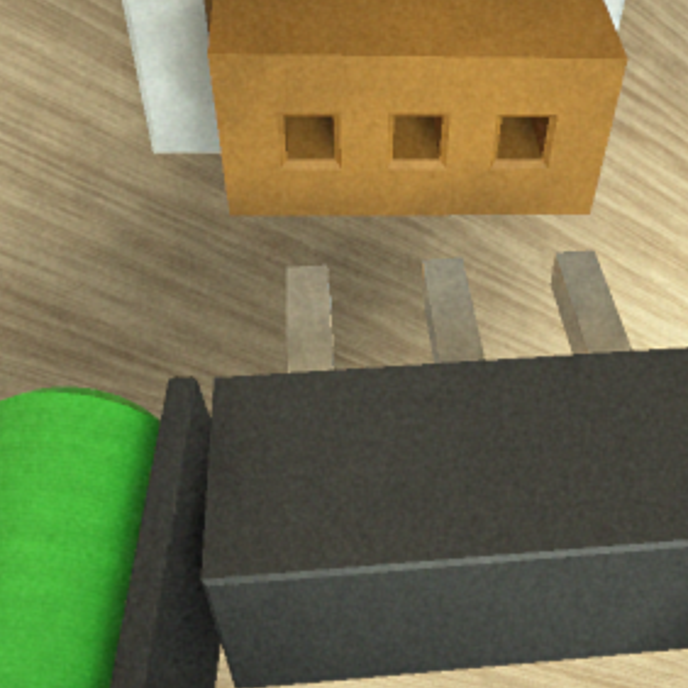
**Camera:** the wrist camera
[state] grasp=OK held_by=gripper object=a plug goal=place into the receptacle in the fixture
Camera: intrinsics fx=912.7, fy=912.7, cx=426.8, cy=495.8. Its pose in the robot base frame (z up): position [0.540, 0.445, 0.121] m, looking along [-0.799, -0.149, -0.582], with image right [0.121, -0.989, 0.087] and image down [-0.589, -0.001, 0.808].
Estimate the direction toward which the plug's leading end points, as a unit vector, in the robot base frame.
[-0.08, 0.01, -1.00]

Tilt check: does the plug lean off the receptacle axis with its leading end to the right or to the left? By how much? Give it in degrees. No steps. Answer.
left, 2°

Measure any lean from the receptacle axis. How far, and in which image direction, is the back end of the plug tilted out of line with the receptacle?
2° to the right

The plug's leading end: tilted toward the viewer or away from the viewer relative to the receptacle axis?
away

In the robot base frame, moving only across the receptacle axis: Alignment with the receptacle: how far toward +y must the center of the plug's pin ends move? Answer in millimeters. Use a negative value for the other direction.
-0.6

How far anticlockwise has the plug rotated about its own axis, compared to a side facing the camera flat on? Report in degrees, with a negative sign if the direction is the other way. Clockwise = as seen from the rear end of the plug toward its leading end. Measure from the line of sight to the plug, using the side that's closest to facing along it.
-10

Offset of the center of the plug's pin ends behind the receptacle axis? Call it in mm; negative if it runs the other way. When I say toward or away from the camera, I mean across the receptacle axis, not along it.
-4.4

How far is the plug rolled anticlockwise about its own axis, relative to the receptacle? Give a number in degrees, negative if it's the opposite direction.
2

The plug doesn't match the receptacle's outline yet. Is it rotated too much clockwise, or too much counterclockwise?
It's rotated too much counterclockwise.

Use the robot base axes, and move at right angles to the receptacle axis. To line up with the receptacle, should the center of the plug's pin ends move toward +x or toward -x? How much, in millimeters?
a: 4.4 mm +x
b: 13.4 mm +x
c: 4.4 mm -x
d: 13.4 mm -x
c

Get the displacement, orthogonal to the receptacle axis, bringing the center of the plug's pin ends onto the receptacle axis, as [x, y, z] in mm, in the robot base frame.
[-4.4, -0.6, 0.0]
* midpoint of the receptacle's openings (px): (417, 142)
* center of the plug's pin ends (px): (441, 275)
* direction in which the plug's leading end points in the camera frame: [-0.11, -0.76, 0.64]
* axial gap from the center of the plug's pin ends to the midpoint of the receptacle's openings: 27.5 mm
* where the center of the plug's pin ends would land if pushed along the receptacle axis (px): (417, 105)
